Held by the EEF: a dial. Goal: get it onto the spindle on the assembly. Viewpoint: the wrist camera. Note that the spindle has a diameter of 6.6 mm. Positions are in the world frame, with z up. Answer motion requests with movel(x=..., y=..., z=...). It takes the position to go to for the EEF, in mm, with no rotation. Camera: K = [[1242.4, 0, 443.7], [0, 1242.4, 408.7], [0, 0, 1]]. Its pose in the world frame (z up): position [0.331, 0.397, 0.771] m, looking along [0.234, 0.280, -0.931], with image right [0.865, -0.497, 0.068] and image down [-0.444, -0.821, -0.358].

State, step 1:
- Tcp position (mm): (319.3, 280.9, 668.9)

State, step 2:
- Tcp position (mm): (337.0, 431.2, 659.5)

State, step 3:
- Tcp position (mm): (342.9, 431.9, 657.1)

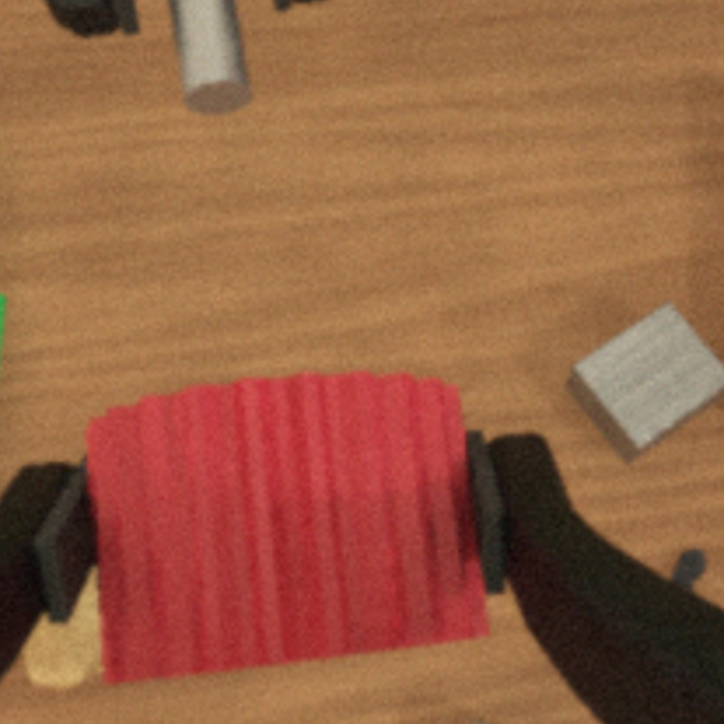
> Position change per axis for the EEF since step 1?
(23.6, 151.0, -11.8)
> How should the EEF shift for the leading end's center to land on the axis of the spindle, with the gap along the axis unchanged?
movel(x=342.3, y=431.6, z=661.5)
